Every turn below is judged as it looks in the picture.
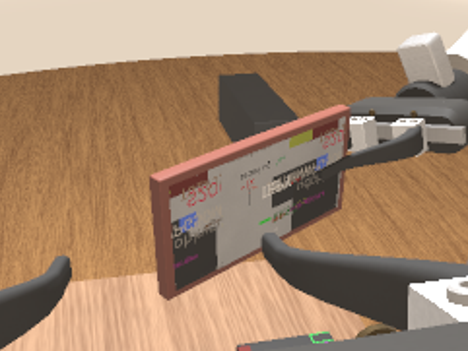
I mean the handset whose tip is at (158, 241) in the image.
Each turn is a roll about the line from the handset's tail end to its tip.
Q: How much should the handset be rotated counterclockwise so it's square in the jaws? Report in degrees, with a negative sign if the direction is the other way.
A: 16

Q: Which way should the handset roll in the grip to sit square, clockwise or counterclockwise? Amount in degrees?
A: 16° counterclockwise
